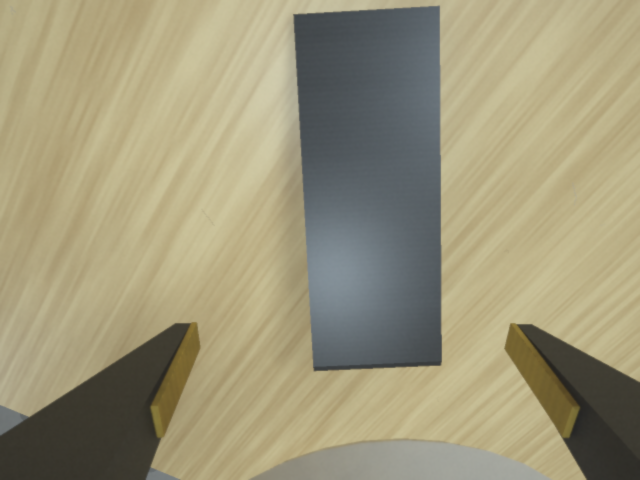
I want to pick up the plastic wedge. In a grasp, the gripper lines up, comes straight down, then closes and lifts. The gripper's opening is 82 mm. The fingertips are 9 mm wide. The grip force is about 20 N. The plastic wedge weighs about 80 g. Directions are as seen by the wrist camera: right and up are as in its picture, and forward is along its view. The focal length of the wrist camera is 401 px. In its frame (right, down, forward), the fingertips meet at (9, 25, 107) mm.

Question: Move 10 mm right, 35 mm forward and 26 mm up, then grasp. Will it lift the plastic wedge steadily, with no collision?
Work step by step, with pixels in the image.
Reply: Open fingertips: (256, 237) and (488, 238)
Their height above the table: 11 mm
Way in: clear.
The fingers overlap it by 12 mm from their tips.
Width at the pads: 44 mm
Once gripped, the pads press on it head-on.
Weight: about 80 g
Center of mass: (369, 237), 1 mm horizontally from the middle of where it's gripped
The pads can hold that.
Answer: Yes
